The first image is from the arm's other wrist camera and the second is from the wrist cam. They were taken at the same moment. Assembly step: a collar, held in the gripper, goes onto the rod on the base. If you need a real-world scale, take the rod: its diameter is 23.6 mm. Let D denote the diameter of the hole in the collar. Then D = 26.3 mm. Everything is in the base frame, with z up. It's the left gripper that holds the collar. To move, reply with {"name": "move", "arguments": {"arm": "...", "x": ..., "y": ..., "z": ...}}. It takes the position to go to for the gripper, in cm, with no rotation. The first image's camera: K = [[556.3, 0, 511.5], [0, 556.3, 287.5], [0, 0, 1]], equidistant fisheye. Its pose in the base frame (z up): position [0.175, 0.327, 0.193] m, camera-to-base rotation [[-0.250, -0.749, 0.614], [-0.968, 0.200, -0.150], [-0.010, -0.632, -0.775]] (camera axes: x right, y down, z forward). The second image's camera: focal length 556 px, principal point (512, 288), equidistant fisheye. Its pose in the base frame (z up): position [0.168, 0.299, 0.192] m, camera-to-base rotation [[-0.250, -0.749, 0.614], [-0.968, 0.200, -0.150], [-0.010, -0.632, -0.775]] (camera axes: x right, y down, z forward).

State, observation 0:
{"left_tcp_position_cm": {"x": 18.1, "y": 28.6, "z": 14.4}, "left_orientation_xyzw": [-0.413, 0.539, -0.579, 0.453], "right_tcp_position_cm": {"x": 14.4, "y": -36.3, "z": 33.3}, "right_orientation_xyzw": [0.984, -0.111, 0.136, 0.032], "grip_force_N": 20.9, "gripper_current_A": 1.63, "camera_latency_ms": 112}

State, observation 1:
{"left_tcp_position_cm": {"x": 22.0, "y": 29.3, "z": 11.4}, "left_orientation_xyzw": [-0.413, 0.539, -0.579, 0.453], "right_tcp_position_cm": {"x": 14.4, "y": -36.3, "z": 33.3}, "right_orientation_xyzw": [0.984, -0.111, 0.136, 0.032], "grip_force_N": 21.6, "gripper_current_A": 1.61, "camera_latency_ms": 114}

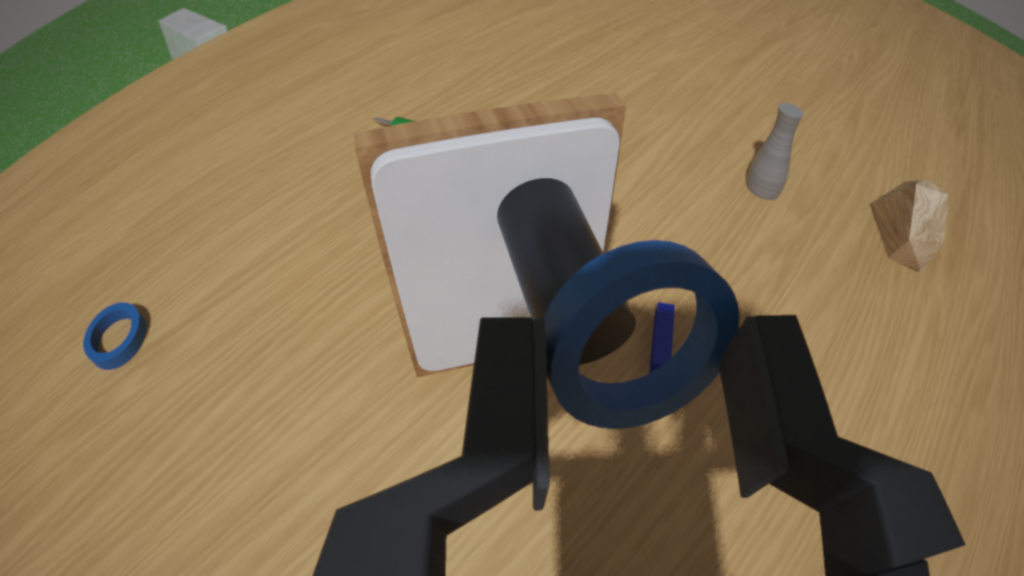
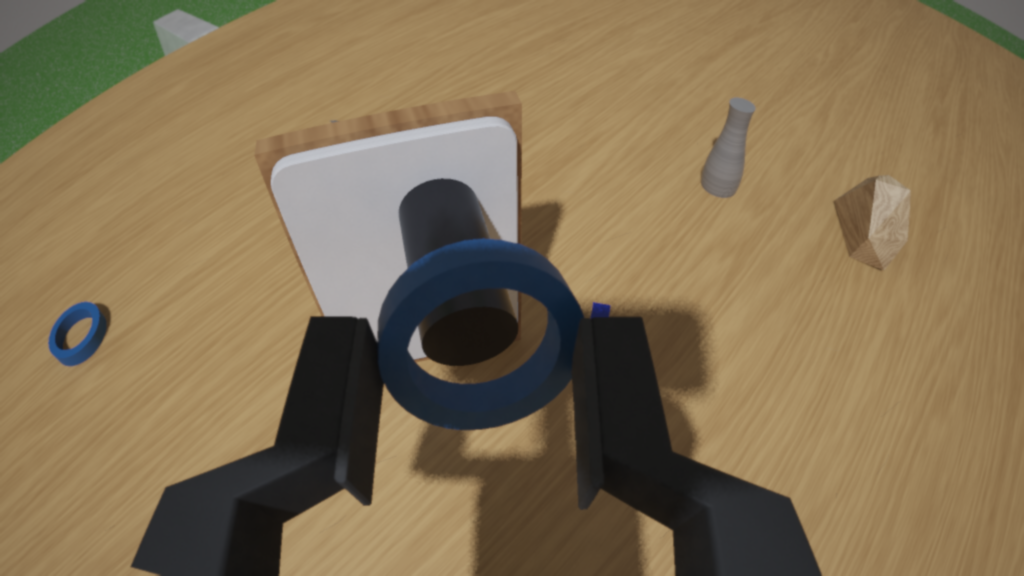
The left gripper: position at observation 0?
{"x": 18.1, "y": 28.6, "z": 14.4}
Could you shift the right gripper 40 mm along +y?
{"name": "move", "arguments": {"arm": "right", "x": 14.4, "y": -32.3, "z": 33.3}}
